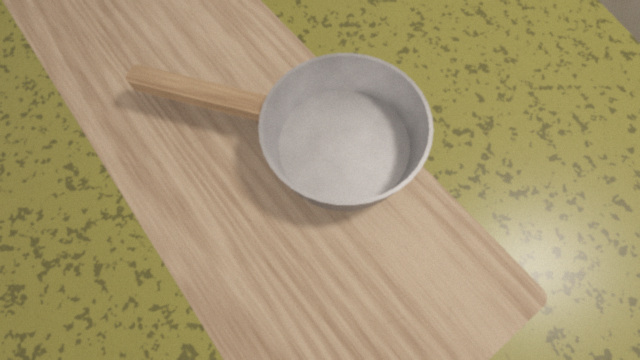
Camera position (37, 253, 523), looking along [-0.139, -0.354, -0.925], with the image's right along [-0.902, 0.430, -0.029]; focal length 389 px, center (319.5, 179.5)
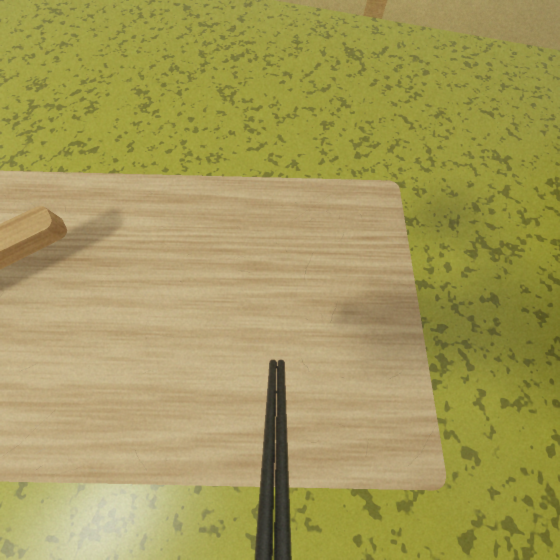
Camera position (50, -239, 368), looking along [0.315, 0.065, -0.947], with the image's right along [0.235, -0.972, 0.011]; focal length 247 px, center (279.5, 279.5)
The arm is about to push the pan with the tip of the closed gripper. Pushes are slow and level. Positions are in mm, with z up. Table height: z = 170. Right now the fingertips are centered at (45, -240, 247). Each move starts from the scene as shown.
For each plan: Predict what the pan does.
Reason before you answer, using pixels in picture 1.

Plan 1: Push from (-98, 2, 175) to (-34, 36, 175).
Center of mass: (333, 136)
Path: (341, 61) to (301, 106)
Looking along the push, its line passes 52 mm right of the center of mass.
Pushing on the right turns it counterclockwise.
Answer: It slides, and turns counterclockwise by about 15° (seen from above).

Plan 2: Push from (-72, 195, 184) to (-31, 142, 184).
Center of mass: (333, 136)
Path: (413, 220) to (344, 189)
Looking along the push, its line passes 45 mm left of the center of mass.
Pushing on the left turns it clockwise.
Answer: It slides, and turns clockwise by about 10° (seen from above).

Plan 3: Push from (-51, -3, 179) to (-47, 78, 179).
Center of mass: (333, 136)
Path: (300, 71) to (330, 131)
Looking along the push, its line passes 1 mm left of the center of mass.
That leaves almost no lever to turn it.
Answer: It slides along with almost no turn.
